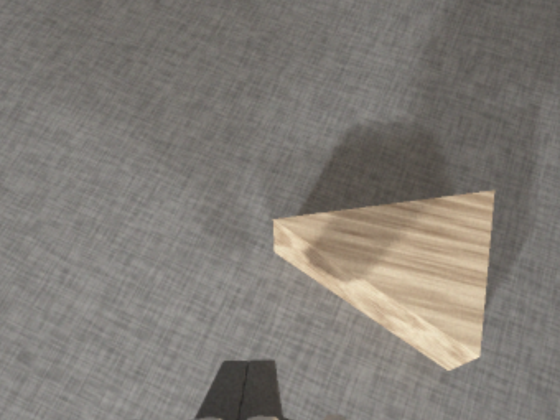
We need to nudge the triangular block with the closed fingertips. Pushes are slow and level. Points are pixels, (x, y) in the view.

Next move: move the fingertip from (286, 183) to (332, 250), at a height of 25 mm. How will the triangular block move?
It slides, and turns counterclockwise by about 30° (seen from above).
